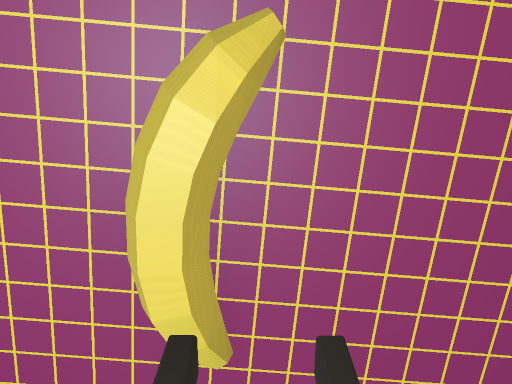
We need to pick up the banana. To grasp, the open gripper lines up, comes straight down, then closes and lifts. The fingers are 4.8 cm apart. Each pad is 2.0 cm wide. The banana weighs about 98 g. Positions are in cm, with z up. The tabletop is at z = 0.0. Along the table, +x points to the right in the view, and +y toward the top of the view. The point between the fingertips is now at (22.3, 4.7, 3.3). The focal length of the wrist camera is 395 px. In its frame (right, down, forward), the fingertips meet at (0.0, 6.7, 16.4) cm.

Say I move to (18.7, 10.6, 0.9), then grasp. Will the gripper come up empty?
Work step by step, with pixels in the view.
Open fingertips: (115, 201) and (227, 202)
Their height above the table: 0.9 cm
Way in: clear.
The fingers overlap it by 2.1 cm from their tips.
Width at the pads: 3.7 cm
Once gripped, the pads press on it about 5° from head-on.
Weight: about 98 g
Center of mass: (186, 209), 0.7 cm horizontally from the middle of where it's gripped
The pads can hold that.
Answer: No.
